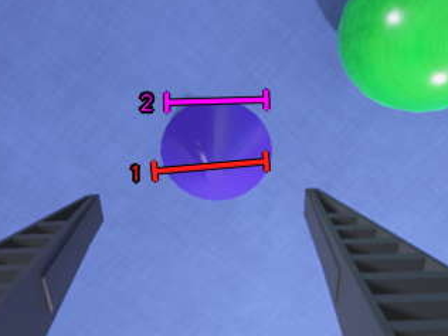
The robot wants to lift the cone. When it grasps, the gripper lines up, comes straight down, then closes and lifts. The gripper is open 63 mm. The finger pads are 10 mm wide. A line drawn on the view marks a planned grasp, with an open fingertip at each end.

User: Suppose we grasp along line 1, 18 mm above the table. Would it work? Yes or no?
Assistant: No
